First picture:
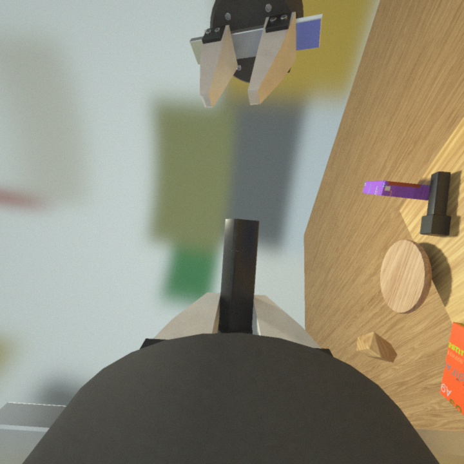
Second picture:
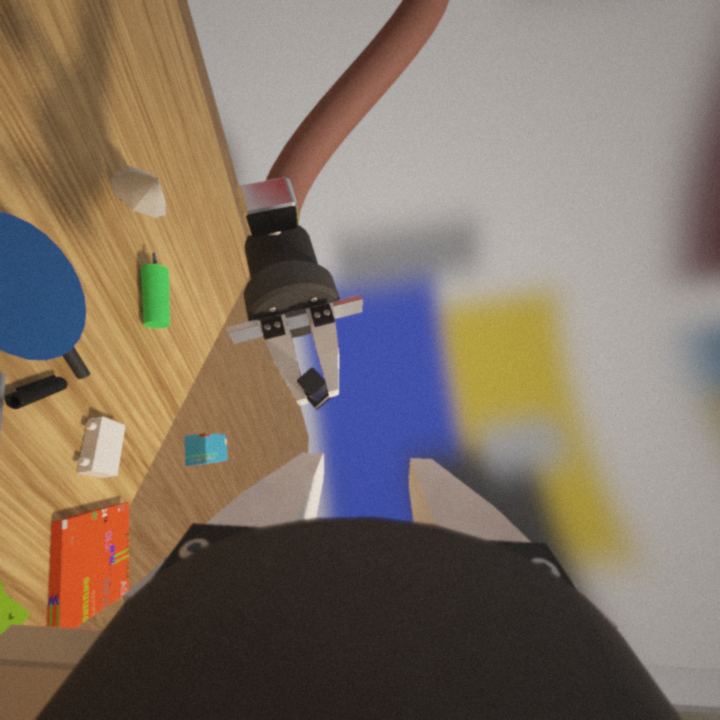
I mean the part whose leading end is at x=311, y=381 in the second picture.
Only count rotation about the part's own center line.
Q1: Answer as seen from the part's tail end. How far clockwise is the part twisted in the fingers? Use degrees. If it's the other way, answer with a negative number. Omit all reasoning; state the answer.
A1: +26
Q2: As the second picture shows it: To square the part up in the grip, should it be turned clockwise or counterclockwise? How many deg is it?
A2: 26° clockwise
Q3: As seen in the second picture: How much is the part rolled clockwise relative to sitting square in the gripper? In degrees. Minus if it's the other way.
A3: -26
